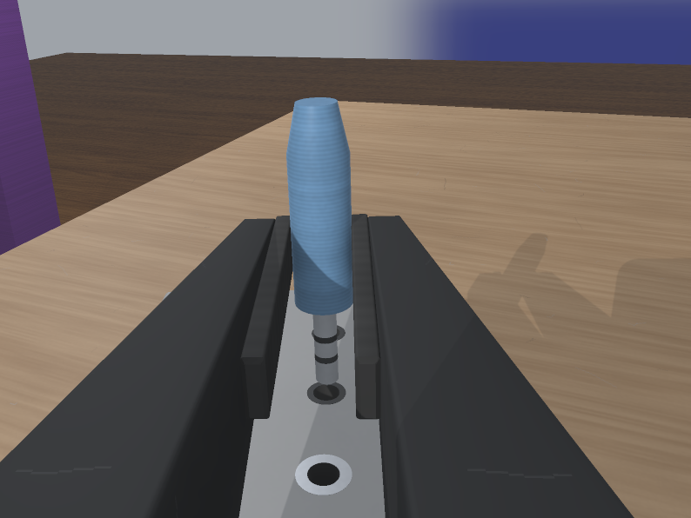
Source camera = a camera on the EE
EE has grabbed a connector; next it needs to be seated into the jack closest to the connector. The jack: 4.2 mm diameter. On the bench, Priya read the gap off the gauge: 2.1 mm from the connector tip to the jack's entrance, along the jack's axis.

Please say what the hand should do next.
It's lined up and straight, so push it straight in.
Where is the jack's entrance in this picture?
(326, 392)
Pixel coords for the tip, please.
(327, 380)
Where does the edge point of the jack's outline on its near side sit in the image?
(326, 400)
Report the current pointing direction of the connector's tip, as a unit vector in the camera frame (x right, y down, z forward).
[0.05, 0.93, 0.37]
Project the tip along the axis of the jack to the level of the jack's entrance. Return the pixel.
(327, 392)
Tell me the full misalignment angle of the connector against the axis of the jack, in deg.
0
